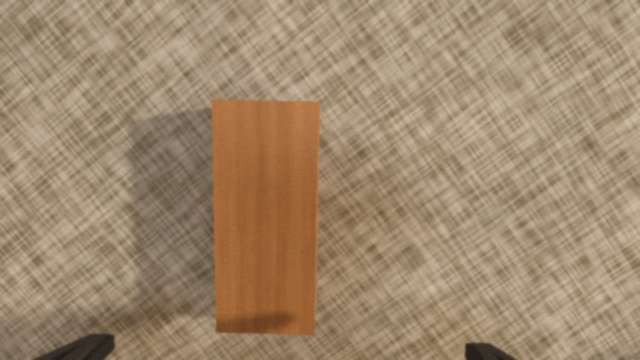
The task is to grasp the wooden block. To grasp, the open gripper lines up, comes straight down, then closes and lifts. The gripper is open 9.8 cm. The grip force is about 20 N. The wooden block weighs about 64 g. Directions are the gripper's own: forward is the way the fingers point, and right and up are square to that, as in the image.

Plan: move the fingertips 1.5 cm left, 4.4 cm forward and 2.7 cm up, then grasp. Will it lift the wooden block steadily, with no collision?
Yes.

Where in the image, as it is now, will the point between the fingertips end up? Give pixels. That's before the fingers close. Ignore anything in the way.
(261, 214)
